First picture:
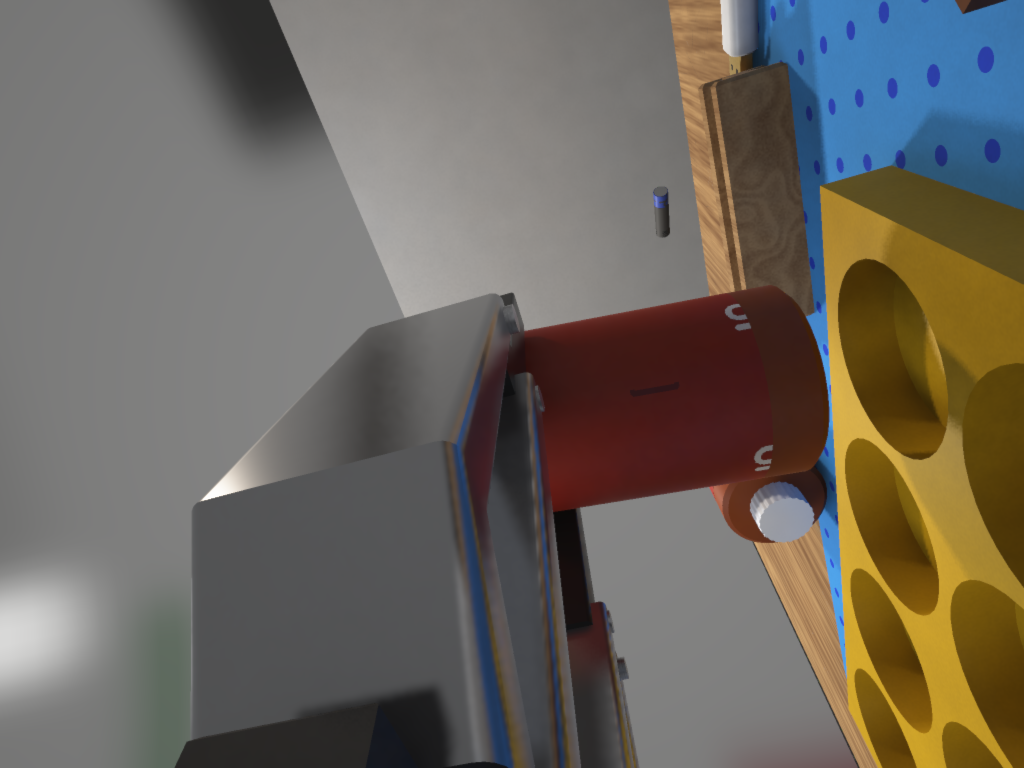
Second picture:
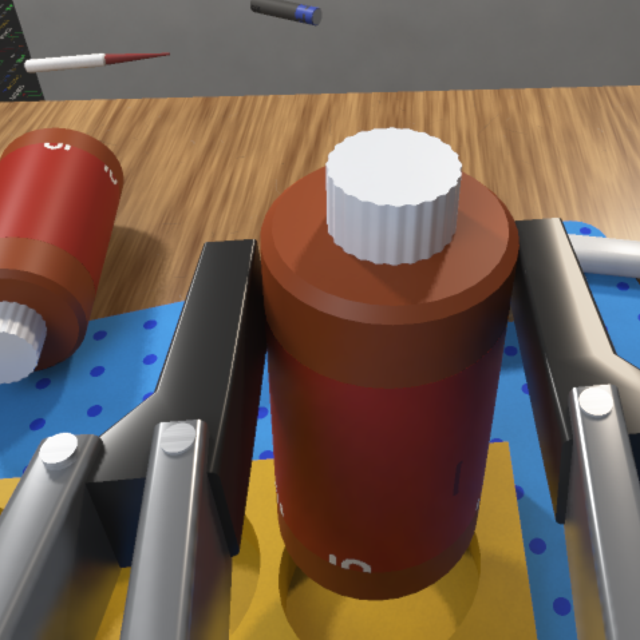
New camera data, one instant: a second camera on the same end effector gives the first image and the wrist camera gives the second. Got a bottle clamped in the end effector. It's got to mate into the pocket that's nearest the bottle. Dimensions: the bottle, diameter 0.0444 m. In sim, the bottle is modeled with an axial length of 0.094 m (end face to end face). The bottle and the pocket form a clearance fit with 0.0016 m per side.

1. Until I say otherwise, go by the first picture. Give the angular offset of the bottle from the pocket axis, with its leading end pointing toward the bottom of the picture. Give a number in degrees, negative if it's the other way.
4
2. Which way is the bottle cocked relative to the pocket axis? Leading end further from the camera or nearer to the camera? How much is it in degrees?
3° further
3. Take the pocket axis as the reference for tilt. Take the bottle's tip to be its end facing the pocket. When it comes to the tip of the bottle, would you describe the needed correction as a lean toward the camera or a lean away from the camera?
Toward
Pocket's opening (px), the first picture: (885, 359)
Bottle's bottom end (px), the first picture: (790, 376)
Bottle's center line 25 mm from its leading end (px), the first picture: (684, 395)
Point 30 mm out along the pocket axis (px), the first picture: (754, 391)
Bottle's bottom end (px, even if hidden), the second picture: (379, 505)
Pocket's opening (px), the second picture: (380, 562)
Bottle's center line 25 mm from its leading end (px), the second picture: (382, 433)
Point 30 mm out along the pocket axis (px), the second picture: (371, 485)
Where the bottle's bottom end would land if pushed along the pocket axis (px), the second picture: (384, 557)
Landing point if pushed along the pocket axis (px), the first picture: (882, 353)
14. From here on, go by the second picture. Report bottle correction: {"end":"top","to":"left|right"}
{"end":"top","to":"left"}
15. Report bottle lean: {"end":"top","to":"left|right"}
{"end":"top","to":"right"}
